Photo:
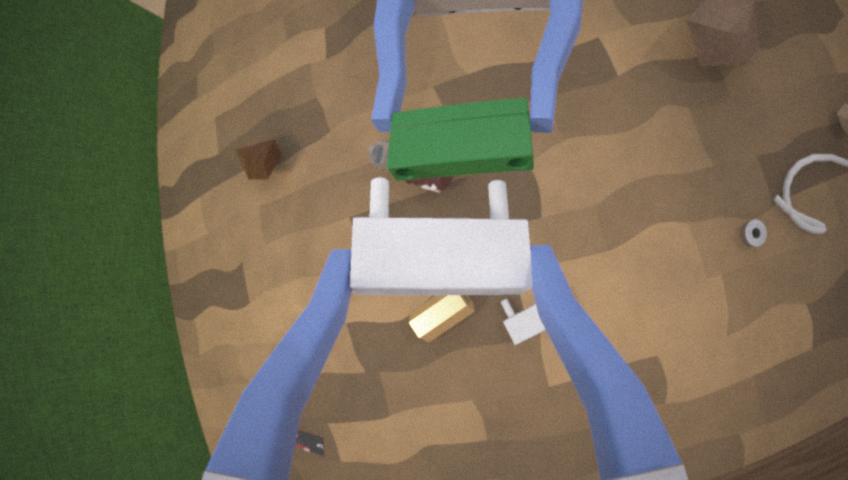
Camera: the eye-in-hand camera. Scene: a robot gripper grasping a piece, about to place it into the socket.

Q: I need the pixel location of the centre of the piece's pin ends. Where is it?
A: (439,181)
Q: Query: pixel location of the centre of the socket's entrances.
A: (460,168)
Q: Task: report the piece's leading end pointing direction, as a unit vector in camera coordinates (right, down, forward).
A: [-0.01, -0.95, 0.30]
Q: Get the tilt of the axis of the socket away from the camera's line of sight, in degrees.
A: 61°
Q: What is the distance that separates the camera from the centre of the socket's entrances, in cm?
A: 14.3 cm
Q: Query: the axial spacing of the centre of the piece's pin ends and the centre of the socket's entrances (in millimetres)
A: 5.4 mm
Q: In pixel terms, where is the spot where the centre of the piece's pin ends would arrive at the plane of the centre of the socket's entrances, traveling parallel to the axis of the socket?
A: (439,167)
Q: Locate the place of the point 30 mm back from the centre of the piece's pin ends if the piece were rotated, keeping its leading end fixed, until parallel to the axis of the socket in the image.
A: (436,266)
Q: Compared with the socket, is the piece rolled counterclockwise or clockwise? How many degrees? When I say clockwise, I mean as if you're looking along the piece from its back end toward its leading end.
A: clockwise, 19°
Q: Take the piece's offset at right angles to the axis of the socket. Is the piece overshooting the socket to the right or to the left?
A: left
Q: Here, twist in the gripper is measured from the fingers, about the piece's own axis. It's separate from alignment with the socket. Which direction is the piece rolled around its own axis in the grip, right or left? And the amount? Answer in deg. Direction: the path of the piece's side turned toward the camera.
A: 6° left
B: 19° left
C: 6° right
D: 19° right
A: C
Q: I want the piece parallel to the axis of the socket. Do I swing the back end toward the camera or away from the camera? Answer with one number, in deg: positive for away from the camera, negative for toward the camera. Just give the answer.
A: -1
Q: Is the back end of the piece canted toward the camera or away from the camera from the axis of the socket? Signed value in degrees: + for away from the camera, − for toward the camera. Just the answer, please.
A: 1
